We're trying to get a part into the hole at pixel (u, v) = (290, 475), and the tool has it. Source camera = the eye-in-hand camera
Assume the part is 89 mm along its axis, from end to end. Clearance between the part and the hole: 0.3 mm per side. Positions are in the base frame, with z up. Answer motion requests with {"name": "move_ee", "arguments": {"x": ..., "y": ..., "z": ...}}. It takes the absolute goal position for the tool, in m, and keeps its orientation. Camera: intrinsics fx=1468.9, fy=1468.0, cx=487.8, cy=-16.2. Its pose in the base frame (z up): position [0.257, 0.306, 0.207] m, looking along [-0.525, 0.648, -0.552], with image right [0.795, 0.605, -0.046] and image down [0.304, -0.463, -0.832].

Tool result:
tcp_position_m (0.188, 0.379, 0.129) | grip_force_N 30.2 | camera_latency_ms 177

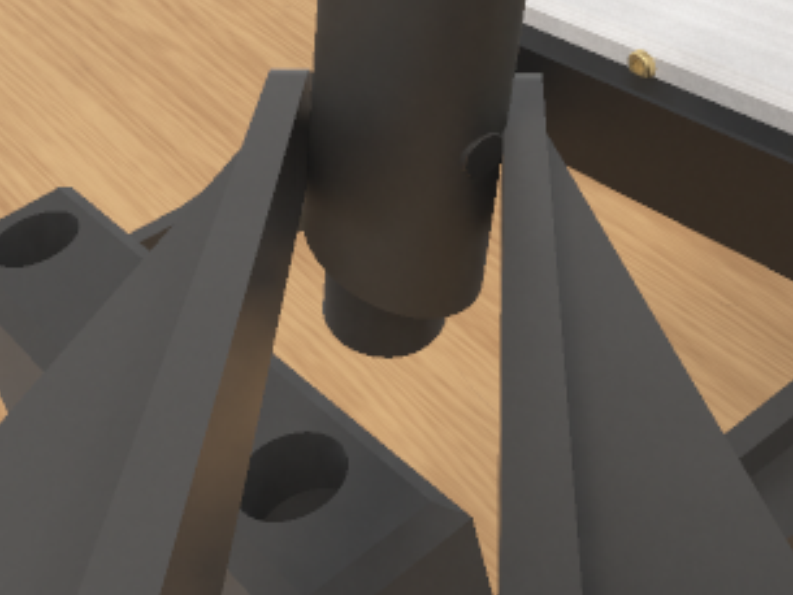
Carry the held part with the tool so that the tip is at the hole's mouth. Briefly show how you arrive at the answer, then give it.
Now at (0.188, 0.379, 0.129)
Move by (-0.010, -0.006, -0.023)
x: 0.188 - 0.010 = 0.178
y: 0.379 - 0.006 = 0.373
z: 0.129 - 0.023 = 0.106
Final answer: {"name": "move_ee", "arguments": {"x": 0.178, "y": 0.373, "z": 0.106}}

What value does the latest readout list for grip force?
30.2 N

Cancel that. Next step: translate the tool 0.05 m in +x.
{"name": "move_ee", "arguments": {"x": 0.238, "y": 0.379, "z": 0.129}}
